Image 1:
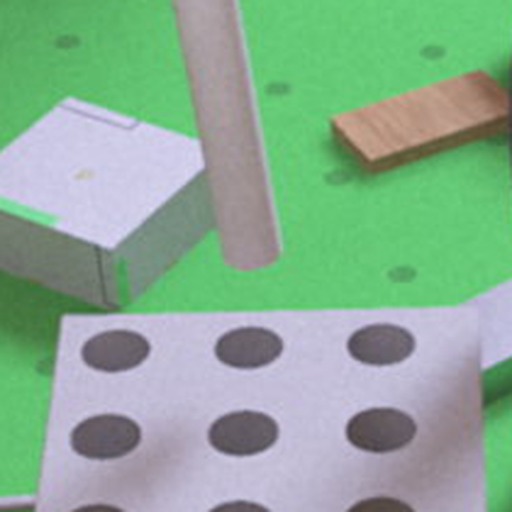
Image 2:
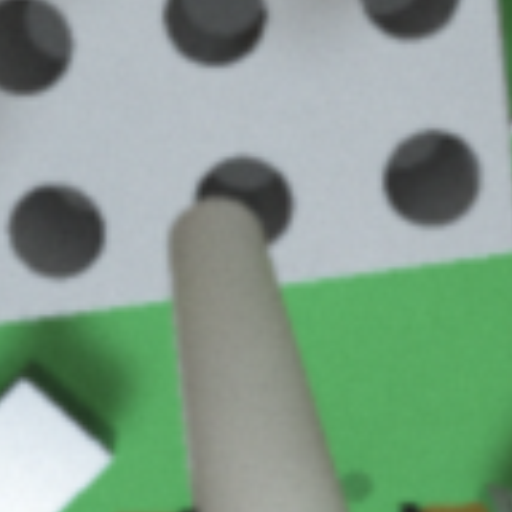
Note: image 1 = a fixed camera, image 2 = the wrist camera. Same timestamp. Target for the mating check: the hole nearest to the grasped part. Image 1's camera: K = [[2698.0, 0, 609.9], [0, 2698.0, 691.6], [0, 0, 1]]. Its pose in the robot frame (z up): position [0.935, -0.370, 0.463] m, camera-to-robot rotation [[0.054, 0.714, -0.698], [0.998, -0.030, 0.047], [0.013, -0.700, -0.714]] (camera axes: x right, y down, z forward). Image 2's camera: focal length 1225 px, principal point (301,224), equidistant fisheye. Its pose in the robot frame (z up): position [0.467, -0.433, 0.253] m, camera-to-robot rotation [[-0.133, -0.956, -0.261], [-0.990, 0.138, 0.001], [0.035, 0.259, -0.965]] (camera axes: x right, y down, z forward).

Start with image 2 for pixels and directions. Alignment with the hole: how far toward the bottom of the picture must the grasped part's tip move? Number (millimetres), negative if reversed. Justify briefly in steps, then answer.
Leading end at (215,242), hole at (243,205)
Gap along the axis ≈ 28.5 mm
Pushed straight in, it lands at (220,195)
Its miss has a component of 10.1 px toward the top of the picture
Scale that way ≈ 5.86 px/mm
Offset = 10.1 / 5.86 = 1.7 mm
Answer: 1.7

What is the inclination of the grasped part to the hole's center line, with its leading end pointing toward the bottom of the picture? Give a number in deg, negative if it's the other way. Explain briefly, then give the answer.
Leading end at (215,242)
50 mm back along its center line: (248,412)
If it were straight, that would be at (199,373)
The difference has a component of 40.9 px toward the bottom of the picture
At about 8.75 px/mm, that's 40.9 / 8.75 = 4.7 mm
Its rear end leans asin(4.7 / 50) = 5° that way, so its leading end points toward the top of the picture
Answer: -5

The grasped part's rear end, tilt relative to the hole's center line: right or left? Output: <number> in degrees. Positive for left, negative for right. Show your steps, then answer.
Leading end at (215,242)
50 mm back along its center line: (248,412)
If it were straight, that would be at (199,373)
The difference has a component of 47.8 px right
At about 9.51 px/mm, that's 47.8 / 9.51 = 5.0 mm
Its rear end leans asin(5.0 / 50) = 6° that way, so its leading end points left
Answer: -6
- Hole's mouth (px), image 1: (248,347)
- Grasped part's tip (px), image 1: (253,256)
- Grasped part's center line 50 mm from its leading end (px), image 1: (215,59)
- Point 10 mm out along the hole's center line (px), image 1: (245,314)
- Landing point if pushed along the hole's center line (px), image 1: (262,353)

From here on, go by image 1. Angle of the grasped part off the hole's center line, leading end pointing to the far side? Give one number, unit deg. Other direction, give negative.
-7

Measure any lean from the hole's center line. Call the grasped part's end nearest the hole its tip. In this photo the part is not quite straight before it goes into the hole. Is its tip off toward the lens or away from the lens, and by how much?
Toward the lens, 7°

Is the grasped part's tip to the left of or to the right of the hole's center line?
Right

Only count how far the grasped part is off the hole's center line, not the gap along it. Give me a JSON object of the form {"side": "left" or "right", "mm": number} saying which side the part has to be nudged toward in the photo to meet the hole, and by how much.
{"side": "left", "mm": 3.2}
